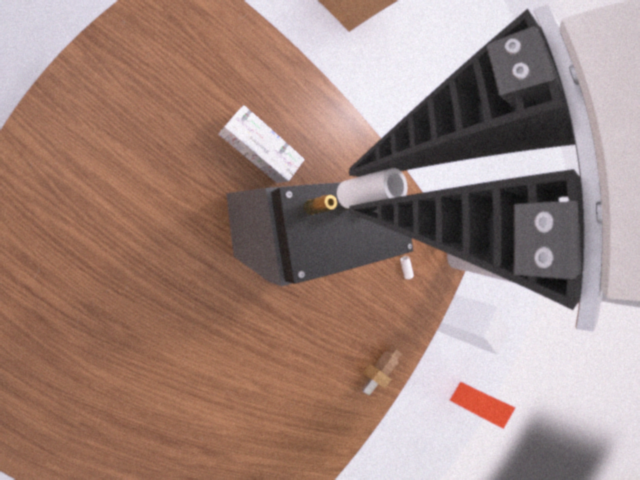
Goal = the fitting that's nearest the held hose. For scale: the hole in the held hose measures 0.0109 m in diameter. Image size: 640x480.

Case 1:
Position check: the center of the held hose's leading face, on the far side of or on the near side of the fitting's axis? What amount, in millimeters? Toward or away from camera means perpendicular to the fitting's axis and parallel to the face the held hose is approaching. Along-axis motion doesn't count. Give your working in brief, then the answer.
Leading end at [348, 194], fitting at [330, 202]
Gap along the axis ≈ 19.8 mm
Pushed straight on, it lands at [328, 199]
Its miss has a component of 1.3 px to the near side
Scale that way ≈ 1.4 px/mm
Offset = 1.3 / 1.4 = 0.9 mm
Answer: 0.9 mm to the near side

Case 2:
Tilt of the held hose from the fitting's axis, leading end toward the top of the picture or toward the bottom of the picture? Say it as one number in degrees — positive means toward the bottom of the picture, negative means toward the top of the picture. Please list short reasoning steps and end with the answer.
Leading end at [348, 194]
30 mm back along its center line: [386, 186]
If it were straight, that would be at [386, 184]
The difference has a component of 2.3 px toward the bottom of the picture
At about 2.2 px/mm, that's 2.3 / 2.2 = 1.0 mm
Its back end leans asin(1.0 / 30) = 2° that way, so its leading end points toward the top of the picture
Answer: -2
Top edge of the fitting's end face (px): [329, 195]
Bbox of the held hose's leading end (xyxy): [336, 180, 359, 208]
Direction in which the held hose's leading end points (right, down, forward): [-0.49, 0.00, 0.87]
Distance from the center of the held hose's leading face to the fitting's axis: 2.0 mm
